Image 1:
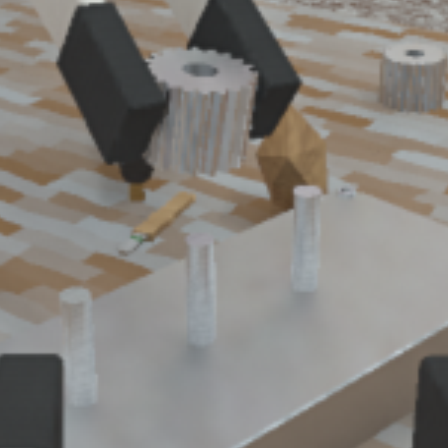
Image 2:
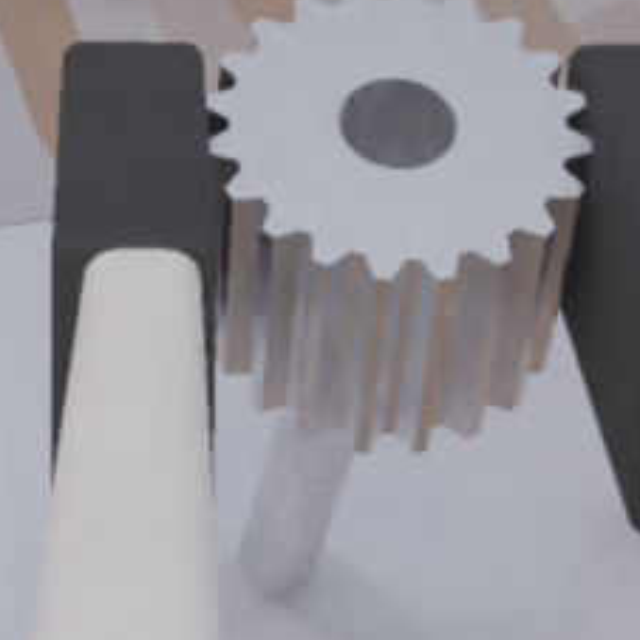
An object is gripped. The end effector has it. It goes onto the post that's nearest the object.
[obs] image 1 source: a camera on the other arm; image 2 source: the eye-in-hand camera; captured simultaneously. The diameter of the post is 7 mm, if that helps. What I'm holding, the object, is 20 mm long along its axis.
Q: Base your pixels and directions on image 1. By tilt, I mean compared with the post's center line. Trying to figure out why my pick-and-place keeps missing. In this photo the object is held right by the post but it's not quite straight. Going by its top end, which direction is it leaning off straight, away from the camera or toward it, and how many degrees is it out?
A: Toward the camera, 3°
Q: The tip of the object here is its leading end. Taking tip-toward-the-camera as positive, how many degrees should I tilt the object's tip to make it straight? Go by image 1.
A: 3 degrees
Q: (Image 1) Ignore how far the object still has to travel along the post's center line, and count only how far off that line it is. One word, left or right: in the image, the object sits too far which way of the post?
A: left
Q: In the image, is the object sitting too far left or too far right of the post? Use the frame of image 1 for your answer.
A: Left
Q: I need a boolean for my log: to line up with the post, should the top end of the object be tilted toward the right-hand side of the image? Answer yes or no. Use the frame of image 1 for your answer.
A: no
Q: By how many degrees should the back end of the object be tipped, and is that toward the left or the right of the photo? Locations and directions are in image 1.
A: 7°, toward the left.
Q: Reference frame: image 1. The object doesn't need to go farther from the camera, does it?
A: No, it doesn't.
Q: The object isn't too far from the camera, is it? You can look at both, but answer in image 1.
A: Yes, it is.
